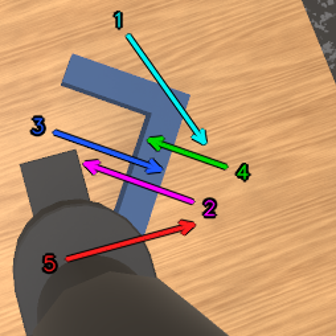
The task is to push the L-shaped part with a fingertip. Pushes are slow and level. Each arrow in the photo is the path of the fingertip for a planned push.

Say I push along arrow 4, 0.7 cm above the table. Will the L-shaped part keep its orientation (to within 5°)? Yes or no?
Yes
